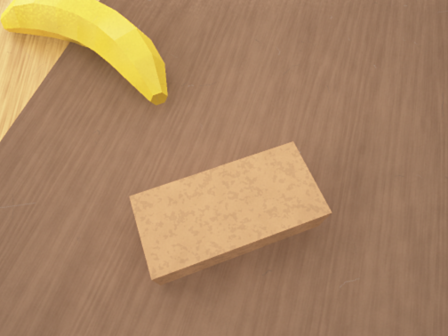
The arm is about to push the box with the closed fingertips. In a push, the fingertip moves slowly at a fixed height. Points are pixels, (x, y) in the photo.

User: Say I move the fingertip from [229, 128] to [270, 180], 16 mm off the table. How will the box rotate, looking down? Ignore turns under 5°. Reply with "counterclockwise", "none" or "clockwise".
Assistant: clockwise
